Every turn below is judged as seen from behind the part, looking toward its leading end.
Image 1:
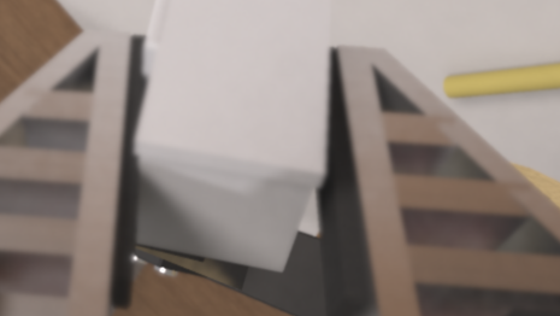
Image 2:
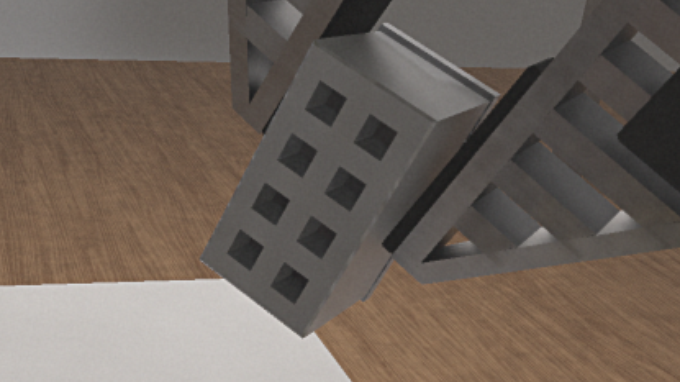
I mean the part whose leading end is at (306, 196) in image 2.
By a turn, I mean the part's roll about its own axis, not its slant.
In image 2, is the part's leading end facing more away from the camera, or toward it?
toward
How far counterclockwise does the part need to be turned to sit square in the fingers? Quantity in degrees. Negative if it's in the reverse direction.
8
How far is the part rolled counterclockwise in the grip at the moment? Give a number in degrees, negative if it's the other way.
-8
